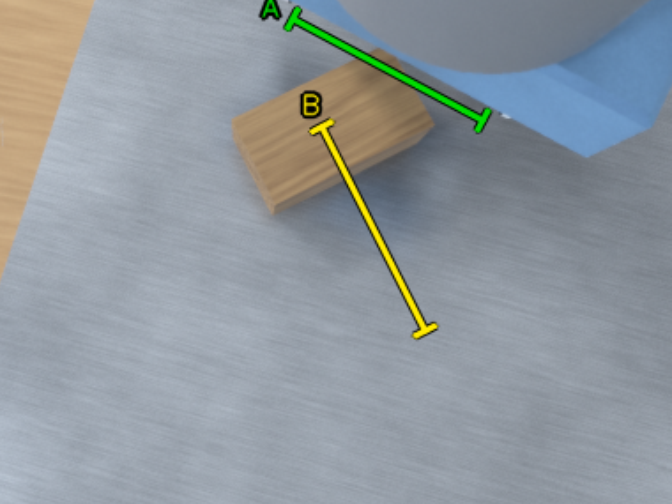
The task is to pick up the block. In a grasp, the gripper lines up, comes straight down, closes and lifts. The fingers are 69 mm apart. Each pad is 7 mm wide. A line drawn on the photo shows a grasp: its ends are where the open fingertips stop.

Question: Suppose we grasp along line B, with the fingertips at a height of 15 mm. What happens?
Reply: A finger hits the block on the way in.
